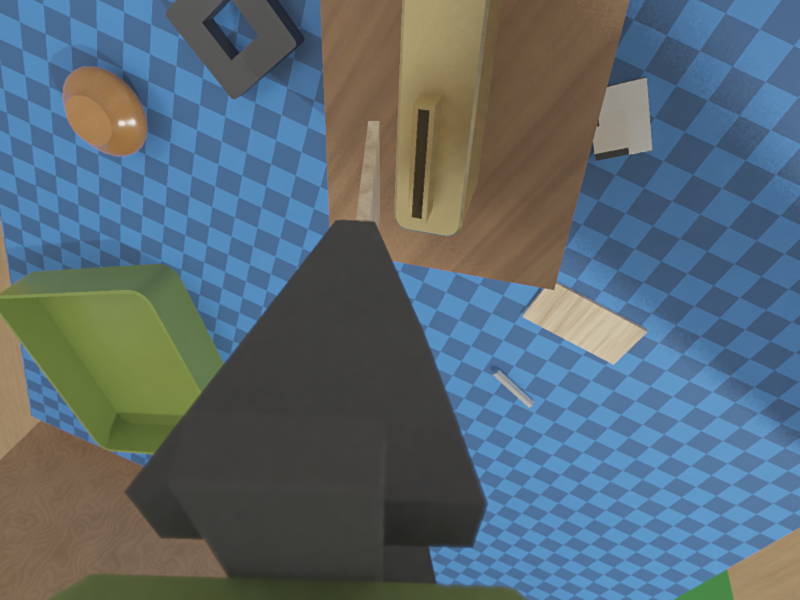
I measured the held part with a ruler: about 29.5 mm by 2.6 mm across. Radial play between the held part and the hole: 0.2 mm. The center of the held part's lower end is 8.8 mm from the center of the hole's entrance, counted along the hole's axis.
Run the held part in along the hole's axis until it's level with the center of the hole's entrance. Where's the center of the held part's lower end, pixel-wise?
[384, 161]
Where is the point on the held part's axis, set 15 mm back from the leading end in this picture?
[370, 212]
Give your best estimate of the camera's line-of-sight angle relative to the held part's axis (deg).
34°
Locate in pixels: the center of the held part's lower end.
[374, 174]
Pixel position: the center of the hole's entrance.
[420, 167]
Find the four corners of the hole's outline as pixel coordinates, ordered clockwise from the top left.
[418, 108], [429, 110], [421, 219], [411, 217]
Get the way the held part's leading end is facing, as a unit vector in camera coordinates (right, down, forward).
[0.02, -0.73, 0.69]
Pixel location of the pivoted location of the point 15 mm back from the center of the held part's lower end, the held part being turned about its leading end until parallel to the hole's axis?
[355, 200]
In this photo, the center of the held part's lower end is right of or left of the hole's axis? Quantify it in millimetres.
left, 9.7 mm
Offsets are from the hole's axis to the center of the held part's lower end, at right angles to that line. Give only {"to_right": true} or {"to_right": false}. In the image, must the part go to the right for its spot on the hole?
{"to_right": true}
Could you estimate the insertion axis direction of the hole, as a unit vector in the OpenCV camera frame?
[0.25, -0.57, 0.78]
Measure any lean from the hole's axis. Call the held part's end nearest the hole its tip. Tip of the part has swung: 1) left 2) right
1
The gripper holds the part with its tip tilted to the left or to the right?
The tip is tilted to the left.
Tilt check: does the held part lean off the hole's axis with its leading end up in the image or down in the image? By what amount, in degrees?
up, 10°
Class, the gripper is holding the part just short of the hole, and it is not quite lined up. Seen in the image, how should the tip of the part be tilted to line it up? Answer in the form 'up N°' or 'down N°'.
down 10°
